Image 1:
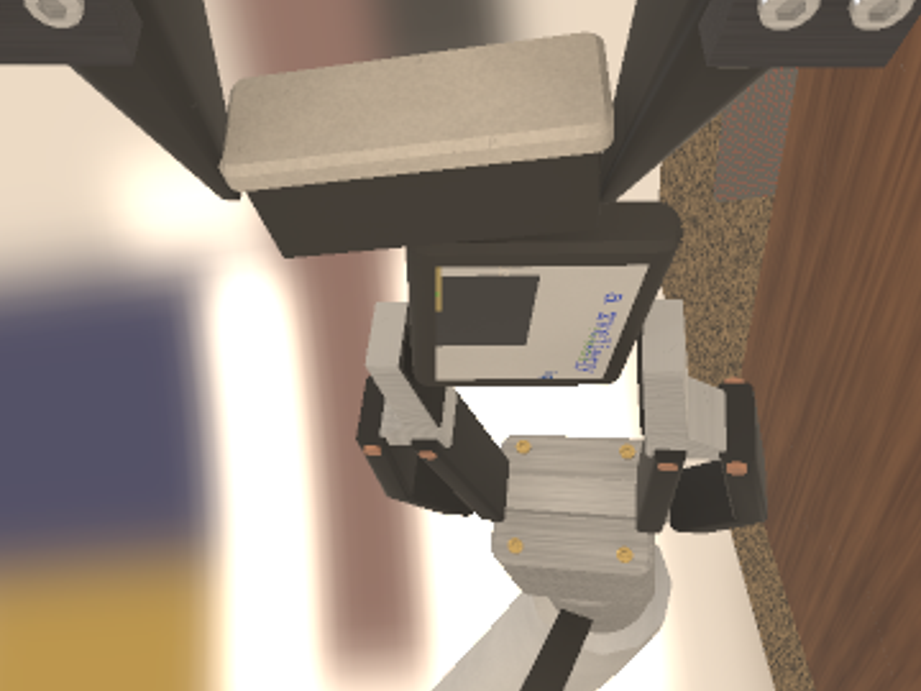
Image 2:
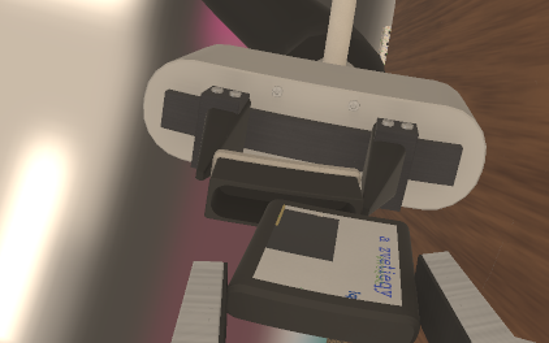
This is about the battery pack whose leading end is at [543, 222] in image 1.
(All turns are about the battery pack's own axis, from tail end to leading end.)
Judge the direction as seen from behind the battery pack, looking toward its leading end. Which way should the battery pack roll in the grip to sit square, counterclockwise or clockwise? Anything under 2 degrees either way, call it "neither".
Counterclockwise
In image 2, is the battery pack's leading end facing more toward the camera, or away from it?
Away
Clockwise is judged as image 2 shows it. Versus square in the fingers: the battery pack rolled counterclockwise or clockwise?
Clockwise
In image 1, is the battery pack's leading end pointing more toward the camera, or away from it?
Toward
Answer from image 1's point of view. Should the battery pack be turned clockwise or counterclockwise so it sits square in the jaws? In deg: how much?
Clockwise, 8 degrees
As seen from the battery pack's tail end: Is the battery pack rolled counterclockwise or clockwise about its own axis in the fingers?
Clockwise
